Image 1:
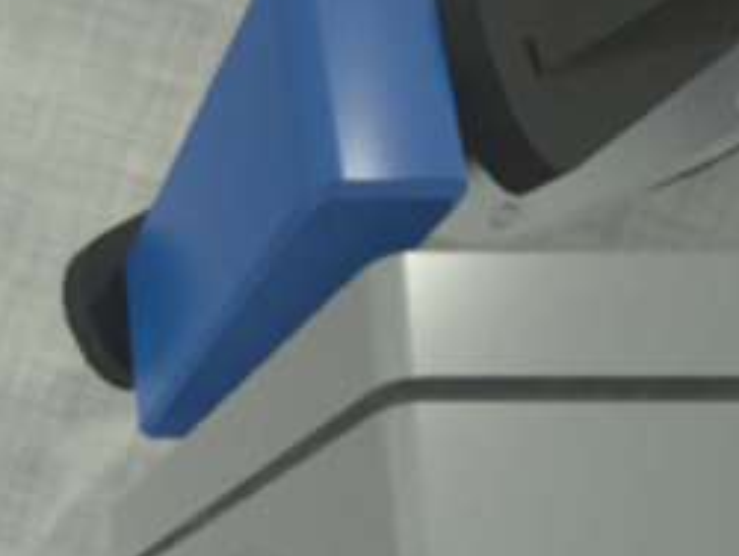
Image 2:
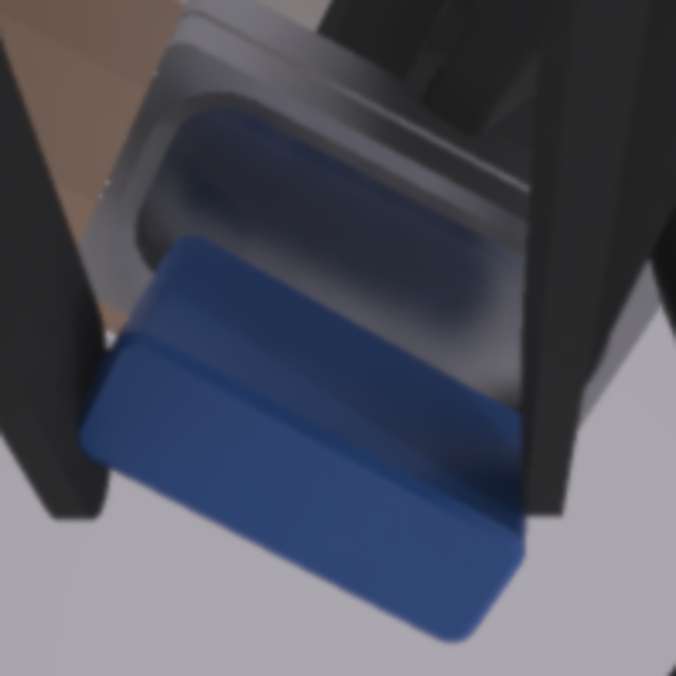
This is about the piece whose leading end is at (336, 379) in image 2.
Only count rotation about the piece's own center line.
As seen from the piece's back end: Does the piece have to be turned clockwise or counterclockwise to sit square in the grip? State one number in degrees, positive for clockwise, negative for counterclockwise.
-30
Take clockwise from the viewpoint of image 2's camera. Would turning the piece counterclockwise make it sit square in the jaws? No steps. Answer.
yes
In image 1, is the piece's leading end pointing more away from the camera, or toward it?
toward
